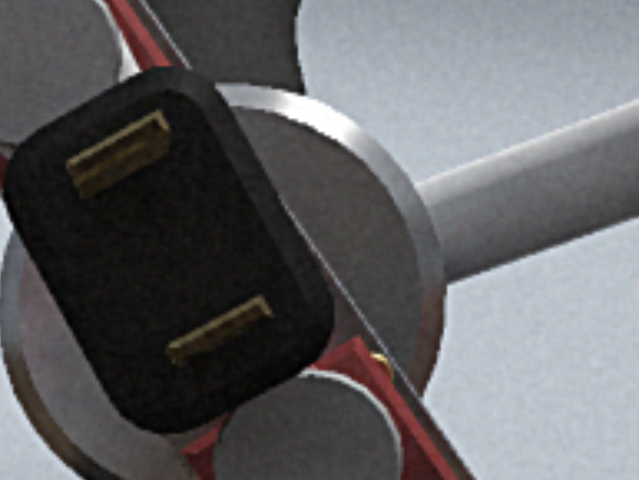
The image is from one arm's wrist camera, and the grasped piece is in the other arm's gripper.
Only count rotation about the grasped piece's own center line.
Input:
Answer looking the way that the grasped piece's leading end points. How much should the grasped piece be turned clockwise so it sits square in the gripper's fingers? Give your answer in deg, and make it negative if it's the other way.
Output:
5
